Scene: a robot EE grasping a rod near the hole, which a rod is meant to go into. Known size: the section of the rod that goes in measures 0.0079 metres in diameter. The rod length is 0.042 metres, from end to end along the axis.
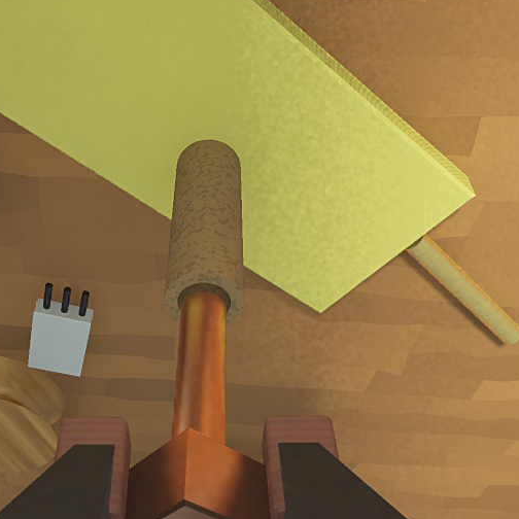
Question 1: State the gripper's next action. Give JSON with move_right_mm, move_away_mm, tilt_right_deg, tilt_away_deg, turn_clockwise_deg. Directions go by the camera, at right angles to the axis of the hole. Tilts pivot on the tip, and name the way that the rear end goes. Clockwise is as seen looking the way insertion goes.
{"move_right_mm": 0.0, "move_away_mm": 0.2, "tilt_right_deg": 0, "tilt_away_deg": 0, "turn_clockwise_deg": 0}
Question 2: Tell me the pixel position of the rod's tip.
x=203, y=308
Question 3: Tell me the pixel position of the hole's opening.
x=204, y=302
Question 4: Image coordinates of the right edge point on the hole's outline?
x=230, y=303
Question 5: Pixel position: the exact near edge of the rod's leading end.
x=204, y=291
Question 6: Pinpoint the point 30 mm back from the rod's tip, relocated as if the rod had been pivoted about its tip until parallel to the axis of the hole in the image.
x=198, y=459
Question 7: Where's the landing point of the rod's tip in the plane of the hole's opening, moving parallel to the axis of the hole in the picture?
x=203, y=301
